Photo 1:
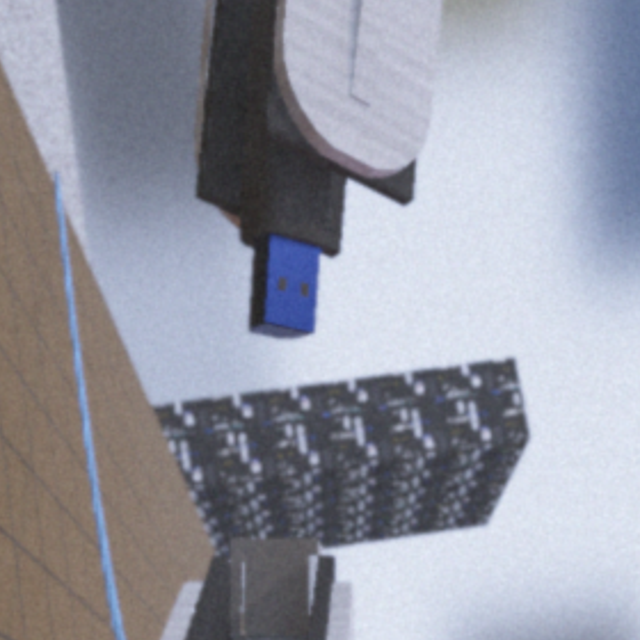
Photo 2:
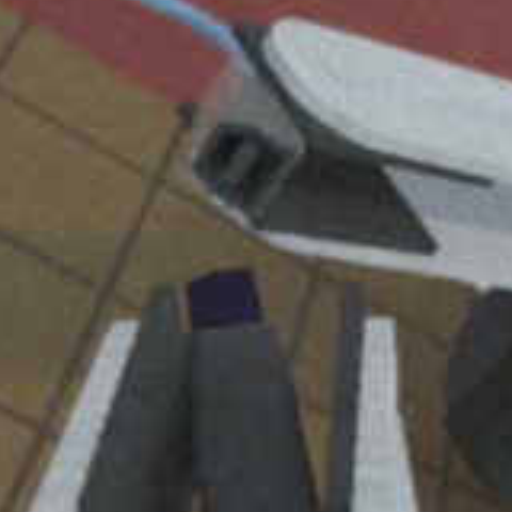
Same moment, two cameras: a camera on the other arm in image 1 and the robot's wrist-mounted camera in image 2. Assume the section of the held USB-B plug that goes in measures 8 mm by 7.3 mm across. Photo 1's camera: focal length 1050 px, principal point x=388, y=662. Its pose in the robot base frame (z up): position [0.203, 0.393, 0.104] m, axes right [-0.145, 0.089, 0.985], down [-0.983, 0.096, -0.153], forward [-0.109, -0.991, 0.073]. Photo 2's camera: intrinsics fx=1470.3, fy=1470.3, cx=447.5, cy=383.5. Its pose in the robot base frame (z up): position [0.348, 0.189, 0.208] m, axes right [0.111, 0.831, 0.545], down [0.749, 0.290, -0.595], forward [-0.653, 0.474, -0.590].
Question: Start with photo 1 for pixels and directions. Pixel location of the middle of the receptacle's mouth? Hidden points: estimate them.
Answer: x=279, y=547

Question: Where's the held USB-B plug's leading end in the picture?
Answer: x=277, y=332

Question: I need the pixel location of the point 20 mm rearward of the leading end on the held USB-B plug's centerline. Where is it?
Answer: x=286, y=186

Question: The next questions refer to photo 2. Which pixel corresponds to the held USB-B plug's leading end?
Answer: x=221, y=300

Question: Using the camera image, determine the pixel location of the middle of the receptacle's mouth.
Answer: x=240, y=165

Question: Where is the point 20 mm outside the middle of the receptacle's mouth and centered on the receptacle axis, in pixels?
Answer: x=223, y=243

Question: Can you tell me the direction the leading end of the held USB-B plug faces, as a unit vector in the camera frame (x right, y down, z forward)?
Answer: [-0.22, -0.60, 0.77]

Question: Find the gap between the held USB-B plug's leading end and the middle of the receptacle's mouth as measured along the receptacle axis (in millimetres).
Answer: 30.5 mm

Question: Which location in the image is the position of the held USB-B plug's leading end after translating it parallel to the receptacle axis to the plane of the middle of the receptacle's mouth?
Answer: x=246, y=173

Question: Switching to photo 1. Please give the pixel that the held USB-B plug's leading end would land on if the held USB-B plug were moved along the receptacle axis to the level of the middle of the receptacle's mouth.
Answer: x=274, y=545

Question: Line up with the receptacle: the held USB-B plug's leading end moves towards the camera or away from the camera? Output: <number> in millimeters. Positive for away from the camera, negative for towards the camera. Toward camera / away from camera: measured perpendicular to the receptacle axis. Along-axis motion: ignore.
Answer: 1.2

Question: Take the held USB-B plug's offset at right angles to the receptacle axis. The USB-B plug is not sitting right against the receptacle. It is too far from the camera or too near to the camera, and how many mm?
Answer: Too near to the camera, by 1.2 mm.

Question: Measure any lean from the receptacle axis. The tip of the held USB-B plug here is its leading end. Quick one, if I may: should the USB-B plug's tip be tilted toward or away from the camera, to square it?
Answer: Toward

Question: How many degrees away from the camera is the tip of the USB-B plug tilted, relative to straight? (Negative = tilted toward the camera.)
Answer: 12°

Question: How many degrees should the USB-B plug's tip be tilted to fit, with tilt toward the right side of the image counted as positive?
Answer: 3°

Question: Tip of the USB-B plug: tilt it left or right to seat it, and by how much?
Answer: Right by 3°

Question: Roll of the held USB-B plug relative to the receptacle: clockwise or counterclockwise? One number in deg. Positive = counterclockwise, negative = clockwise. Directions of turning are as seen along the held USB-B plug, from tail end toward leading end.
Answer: 36

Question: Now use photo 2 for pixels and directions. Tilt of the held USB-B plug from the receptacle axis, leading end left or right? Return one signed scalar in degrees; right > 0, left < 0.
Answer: -12
